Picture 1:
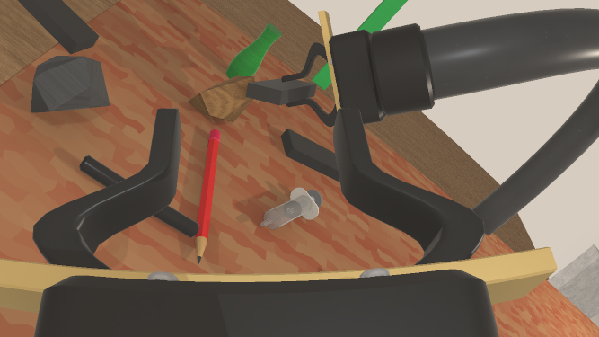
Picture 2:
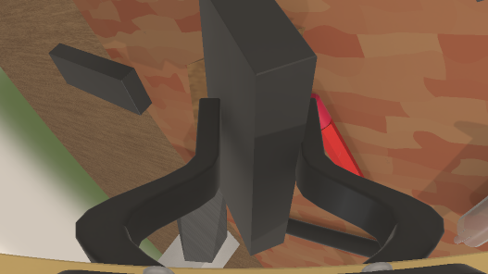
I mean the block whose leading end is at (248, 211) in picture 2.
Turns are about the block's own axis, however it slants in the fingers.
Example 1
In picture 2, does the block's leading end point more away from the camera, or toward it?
Away
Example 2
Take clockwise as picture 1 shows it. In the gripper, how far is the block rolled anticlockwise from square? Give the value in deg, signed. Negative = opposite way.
-22
